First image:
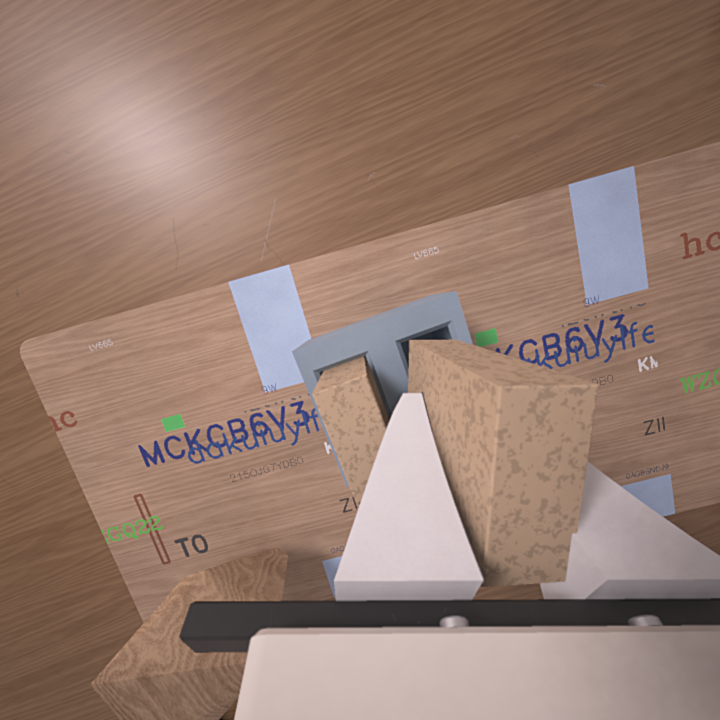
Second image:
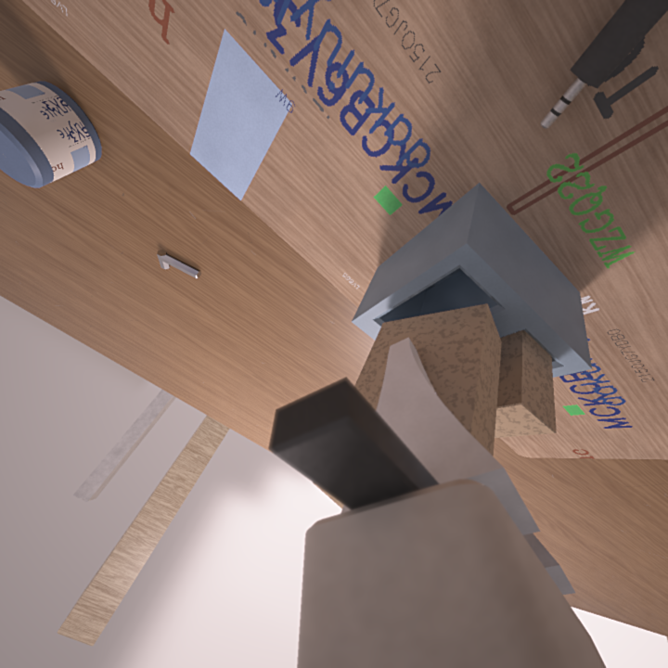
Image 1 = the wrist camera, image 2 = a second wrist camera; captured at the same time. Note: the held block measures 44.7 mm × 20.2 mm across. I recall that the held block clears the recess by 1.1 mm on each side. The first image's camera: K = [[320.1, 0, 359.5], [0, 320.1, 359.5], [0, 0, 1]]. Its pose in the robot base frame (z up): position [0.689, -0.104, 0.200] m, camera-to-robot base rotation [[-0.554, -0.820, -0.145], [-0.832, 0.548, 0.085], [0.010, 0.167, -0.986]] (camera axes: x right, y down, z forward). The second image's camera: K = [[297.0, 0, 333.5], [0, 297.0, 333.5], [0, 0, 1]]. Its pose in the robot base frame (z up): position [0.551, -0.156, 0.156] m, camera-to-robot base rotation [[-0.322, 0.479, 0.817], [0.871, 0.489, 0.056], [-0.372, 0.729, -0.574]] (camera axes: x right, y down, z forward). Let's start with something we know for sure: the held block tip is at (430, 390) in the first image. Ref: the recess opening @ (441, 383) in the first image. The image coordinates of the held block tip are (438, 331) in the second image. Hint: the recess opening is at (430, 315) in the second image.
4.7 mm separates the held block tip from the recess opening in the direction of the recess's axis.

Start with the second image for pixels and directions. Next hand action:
Swing the held block's rear end 4° away from the viewer, pivoting on its leading end. Roll it 20° anticlockwise, as seen from its rear end. Move the held block 5 mm to the left and 4 mm toward the viewer. Then slide it straight in.
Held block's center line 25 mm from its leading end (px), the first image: (451, 409)
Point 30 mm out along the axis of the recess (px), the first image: (463, 403)
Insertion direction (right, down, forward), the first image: [-0.01, -0.17, 0.99]
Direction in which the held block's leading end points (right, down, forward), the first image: [-0.08, -0.18, 0.98]
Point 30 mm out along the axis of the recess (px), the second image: (415, 369)
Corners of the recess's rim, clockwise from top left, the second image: (377, 320), (458, 271), (497, 308), (410, 346)
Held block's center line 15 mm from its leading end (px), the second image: (431, 356)
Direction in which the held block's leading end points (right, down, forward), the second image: [0.40, -0.68, 0.61]
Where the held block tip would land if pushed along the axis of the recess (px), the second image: (439, 323)
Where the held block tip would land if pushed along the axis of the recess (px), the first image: (428, 388)

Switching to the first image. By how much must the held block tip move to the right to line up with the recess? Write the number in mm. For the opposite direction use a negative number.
6

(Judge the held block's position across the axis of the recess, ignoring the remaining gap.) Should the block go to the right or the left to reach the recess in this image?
The right
